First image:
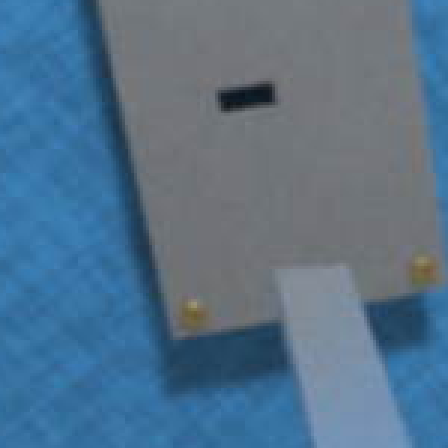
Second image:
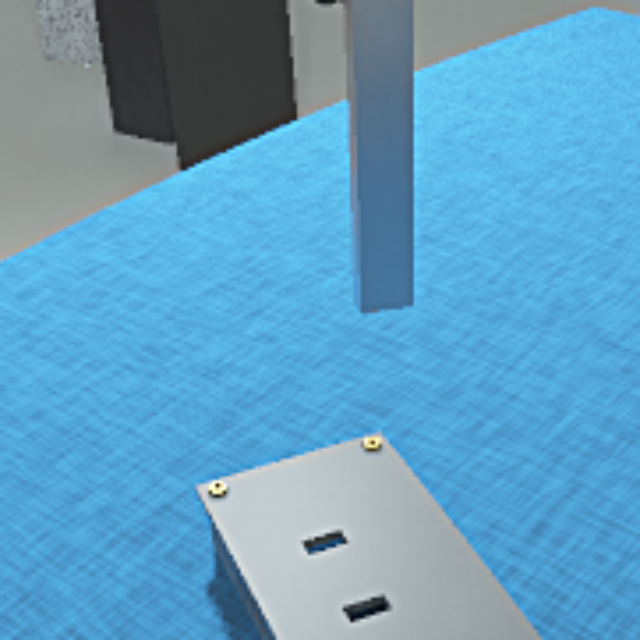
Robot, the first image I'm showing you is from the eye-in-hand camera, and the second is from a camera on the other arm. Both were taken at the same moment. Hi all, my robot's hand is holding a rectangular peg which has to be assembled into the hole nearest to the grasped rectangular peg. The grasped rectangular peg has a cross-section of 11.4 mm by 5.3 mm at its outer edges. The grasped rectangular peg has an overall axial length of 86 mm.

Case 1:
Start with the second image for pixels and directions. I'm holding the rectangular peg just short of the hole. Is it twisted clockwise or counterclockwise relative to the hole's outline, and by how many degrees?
Clockwise, 8 degrees.
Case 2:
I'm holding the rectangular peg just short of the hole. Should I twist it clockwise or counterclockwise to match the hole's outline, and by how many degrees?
Counterclockwise, 8 degrees.
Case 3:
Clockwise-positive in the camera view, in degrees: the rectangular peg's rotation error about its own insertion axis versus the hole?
8°
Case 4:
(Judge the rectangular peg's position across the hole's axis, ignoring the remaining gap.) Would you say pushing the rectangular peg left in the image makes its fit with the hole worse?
No
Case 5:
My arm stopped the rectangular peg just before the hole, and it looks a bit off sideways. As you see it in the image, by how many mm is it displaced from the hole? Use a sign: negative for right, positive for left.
-5.3 mm
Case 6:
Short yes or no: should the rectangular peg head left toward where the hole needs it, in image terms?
Yes
